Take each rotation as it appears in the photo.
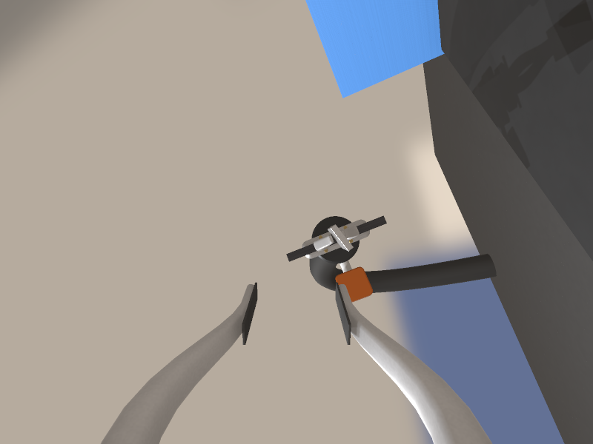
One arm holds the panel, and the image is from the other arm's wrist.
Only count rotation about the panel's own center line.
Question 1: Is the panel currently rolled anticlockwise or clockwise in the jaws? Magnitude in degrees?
16° anticlockwise
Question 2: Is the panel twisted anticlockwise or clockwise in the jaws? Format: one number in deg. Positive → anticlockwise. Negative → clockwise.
16
